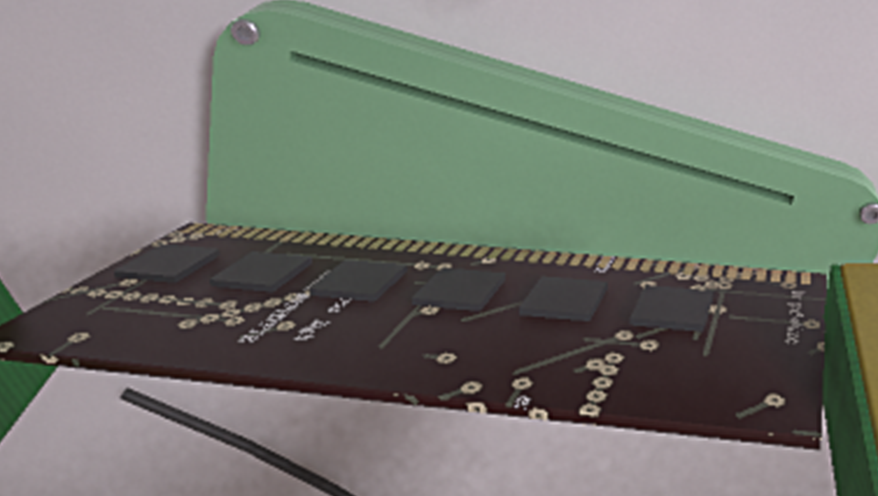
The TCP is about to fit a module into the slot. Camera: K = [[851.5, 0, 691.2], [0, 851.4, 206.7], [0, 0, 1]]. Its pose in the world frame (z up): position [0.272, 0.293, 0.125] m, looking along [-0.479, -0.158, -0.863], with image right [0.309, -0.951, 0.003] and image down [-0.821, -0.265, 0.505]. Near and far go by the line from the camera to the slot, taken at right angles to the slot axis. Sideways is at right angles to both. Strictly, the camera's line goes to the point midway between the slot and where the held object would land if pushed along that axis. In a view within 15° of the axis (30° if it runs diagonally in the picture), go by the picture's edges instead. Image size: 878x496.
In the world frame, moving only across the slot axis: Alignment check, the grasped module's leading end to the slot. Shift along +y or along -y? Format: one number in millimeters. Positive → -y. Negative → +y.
3.3
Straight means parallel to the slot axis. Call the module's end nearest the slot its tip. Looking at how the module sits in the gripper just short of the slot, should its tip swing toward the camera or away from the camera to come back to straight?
Its tip should swing 5° toward the camera.
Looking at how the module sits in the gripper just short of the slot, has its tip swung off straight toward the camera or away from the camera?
Its tip has swung 5° away from the camera.
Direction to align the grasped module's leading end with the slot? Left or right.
right
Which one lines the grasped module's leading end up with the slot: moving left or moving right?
right
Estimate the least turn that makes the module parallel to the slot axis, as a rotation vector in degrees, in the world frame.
[12, -5, 0]
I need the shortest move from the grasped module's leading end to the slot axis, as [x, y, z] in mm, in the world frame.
[0.2, -3.3, 0.0]
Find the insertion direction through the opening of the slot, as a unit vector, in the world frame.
[0.00, 0.00, -1.00]
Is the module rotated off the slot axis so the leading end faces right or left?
right
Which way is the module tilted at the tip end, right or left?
Right
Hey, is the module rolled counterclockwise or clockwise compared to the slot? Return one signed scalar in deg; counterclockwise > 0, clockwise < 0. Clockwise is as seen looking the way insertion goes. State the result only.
18
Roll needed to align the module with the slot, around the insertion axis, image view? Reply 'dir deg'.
cw 18
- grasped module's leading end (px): (491, 250)
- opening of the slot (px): (553, 131)
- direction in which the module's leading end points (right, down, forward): [0.16, -0.36, 0.92]
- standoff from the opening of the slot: 42.3 mm
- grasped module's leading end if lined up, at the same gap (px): (514, 255)
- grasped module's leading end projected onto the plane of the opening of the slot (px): (536, 127)
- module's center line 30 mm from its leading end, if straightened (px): (439, 393)
